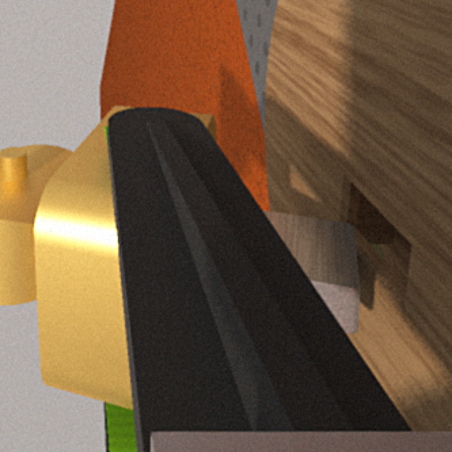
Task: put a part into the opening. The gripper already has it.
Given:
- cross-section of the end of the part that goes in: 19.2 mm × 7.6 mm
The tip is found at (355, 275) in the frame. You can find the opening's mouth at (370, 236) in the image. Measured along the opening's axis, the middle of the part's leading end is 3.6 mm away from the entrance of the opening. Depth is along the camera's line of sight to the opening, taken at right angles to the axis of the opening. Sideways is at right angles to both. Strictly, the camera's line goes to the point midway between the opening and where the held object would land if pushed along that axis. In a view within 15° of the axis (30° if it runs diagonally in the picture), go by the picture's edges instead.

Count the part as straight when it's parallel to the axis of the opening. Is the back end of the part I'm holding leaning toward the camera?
No.
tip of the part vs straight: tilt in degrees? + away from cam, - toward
-19°
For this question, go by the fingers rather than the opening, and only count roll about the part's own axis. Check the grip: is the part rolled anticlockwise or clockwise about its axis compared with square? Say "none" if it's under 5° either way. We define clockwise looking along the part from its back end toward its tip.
none
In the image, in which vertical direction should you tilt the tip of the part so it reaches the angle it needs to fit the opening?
Up
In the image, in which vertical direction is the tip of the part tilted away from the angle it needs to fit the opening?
Down
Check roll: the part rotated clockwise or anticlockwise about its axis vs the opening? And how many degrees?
0°
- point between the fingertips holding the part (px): (145, 242)
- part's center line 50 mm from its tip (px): (67, 224)
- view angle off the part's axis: 86°
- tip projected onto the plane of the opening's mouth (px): (378, 275)
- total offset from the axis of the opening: 6 mm
